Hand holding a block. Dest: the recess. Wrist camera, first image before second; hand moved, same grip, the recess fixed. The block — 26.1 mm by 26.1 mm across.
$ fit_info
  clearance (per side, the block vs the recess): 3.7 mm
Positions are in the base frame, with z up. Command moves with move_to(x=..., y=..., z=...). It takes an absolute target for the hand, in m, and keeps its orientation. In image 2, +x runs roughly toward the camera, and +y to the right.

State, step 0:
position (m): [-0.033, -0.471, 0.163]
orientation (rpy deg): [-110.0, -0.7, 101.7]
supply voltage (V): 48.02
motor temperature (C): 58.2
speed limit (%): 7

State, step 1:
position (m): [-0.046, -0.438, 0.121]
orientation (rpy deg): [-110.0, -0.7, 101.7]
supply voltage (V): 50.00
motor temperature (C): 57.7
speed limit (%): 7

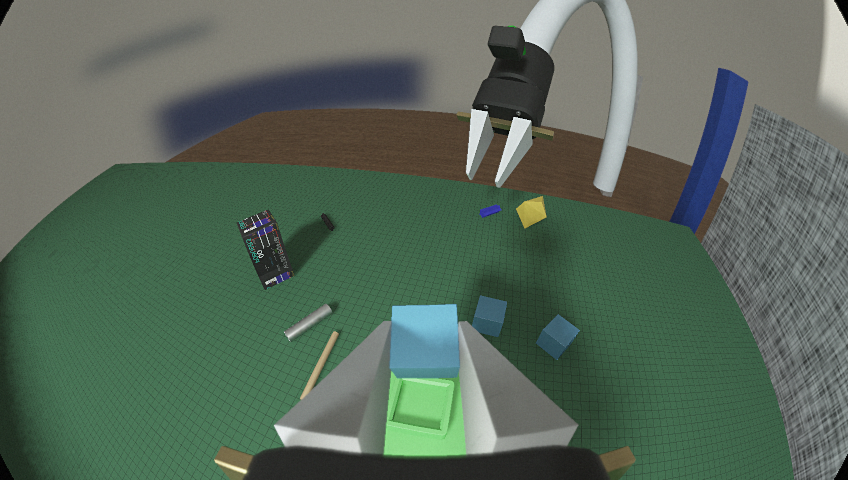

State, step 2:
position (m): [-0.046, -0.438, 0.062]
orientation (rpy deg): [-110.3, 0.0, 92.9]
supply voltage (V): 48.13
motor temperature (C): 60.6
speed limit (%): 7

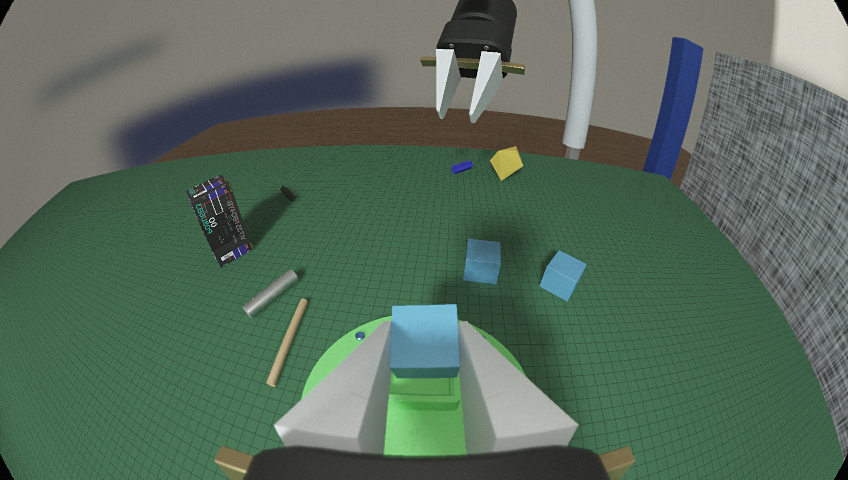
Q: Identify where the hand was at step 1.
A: [-0.046, -0.438, 0.121]
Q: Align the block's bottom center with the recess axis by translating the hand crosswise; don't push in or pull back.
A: move_to(x=-0.054, y=-0.442, z=0.062)
